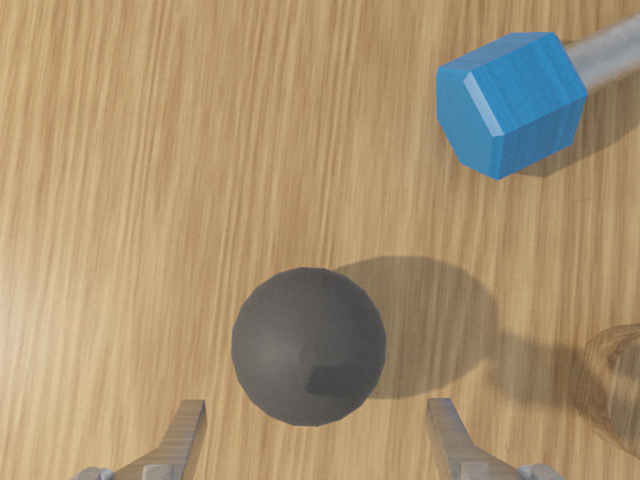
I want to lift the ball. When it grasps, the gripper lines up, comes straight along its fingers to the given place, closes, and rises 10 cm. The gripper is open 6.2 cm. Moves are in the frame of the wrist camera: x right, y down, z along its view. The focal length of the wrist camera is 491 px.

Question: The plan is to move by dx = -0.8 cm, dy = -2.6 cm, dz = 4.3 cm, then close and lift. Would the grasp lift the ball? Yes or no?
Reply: No

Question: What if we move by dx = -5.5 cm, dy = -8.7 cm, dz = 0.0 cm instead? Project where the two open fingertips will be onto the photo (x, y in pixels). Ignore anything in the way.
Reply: [10, 103] and [231, 103]

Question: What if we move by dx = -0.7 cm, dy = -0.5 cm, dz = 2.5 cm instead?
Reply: [202, 371] and [388, 370]

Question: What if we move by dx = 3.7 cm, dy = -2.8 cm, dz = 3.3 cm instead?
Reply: [334, 297] and [511, 297]

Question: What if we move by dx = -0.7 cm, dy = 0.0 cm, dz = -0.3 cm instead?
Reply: [179, 416] and [404, 415]
